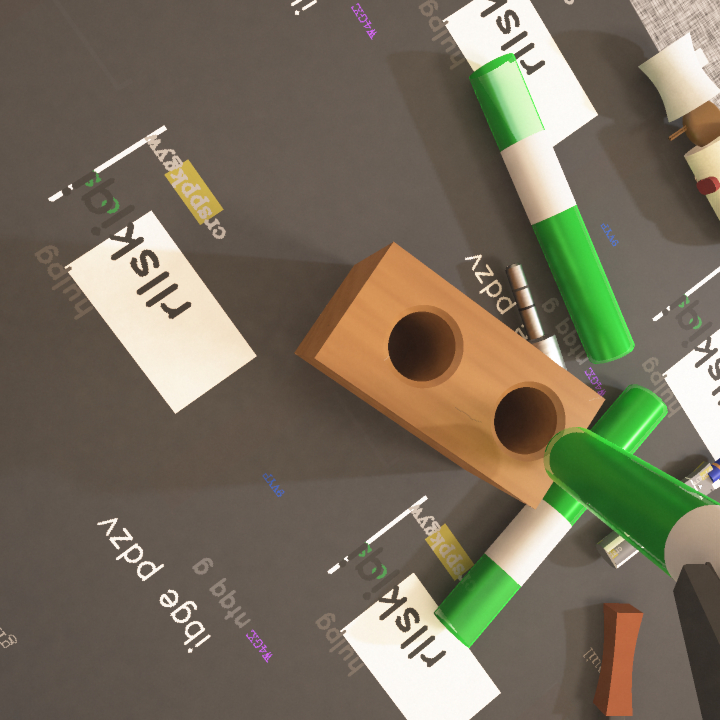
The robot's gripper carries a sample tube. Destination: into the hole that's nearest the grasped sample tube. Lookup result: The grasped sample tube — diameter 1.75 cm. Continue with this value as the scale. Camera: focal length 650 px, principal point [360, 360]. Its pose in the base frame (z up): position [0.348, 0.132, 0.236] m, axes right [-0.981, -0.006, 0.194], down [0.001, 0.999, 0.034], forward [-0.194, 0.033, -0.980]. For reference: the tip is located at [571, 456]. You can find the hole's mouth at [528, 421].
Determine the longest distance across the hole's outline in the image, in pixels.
68 px

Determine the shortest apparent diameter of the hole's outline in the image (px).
63 px

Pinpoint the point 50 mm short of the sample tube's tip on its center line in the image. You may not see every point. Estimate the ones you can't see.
[679, 529]

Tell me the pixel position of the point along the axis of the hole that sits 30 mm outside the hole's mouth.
[582, 436]

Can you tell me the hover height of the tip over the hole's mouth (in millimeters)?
10.4 mm

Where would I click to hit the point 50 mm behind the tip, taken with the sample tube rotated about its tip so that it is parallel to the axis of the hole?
[696, 499]

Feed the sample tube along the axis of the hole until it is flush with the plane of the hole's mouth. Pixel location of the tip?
[554, 449]

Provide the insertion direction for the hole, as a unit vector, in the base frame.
[0.00, 0.00, -1.00]

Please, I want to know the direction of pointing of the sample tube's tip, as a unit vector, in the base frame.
[-0.07, -0.12, -0.99]

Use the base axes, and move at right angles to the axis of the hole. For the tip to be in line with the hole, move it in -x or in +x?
+x

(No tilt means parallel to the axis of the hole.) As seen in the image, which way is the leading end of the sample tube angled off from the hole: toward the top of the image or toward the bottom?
top

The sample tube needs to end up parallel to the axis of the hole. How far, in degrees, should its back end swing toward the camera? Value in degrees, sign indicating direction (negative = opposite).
-2

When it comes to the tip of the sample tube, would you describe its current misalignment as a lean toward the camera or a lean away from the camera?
Away

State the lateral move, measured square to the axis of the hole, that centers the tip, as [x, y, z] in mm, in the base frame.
[8.2, -8.6, 0.0]

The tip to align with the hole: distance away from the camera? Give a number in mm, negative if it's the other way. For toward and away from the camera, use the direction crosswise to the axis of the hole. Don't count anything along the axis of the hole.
-10.4

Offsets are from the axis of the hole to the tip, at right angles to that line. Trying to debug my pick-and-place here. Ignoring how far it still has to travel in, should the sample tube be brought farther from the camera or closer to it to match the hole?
Closer
